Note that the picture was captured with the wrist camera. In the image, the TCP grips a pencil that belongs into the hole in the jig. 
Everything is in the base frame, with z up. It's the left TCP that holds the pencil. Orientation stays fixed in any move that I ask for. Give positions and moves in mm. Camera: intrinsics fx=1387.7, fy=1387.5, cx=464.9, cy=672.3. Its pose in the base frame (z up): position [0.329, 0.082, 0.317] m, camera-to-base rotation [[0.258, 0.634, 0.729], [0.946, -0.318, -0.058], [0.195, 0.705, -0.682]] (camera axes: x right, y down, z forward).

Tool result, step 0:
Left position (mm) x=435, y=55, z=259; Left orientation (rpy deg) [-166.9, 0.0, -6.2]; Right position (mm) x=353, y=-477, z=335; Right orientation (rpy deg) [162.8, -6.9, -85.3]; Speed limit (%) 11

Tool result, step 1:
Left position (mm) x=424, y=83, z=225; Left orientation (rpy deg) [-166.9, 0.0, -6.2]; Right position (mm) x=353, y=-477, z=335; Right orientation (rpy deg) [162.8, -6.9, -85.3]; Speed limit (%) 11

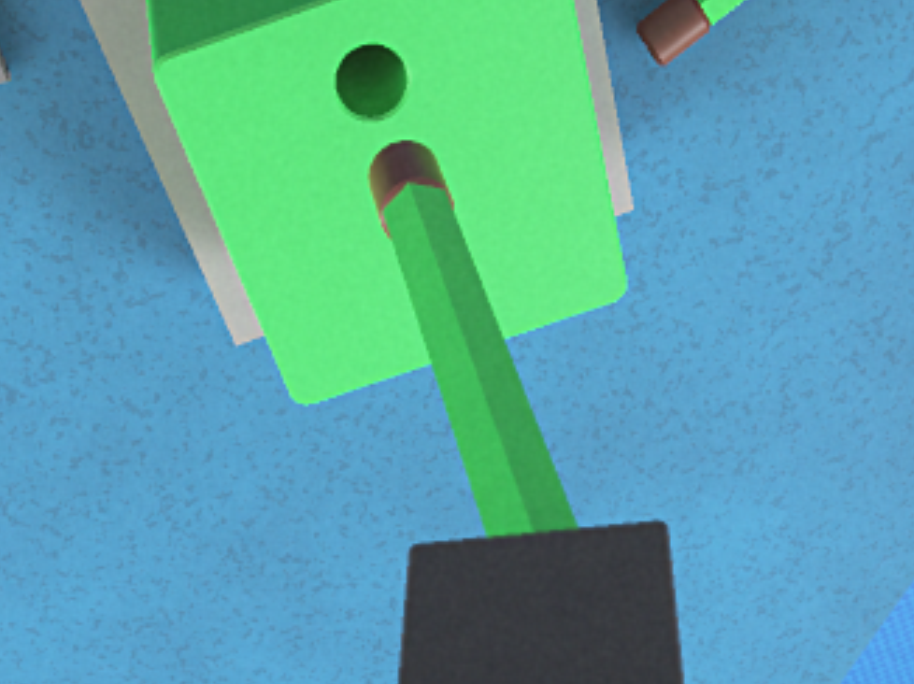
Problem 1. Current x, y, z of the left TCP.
x=424, y=83, z=225

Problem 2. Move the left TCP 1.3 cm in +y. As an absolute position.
x=424, y=96, z=225

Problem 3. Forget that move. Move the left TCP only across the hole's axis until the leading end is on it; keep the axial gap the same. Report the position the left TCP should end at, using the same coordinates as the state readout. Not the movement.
x=424, y=83, z=225

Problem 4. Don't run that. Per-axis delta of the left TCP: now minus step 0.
x=-11, y=28, z=-34
